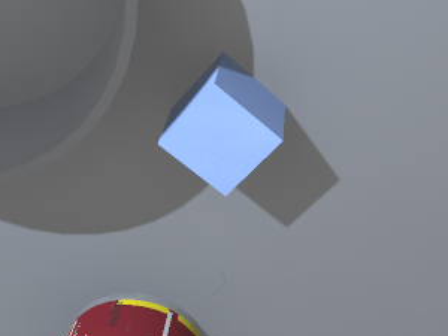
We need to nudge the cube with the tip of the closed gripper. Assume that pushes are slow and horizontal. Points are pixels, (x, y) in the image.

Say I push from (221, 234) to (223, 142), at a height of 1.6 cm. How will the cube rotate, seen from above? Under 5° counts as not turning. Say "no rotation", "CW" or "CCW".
CCW
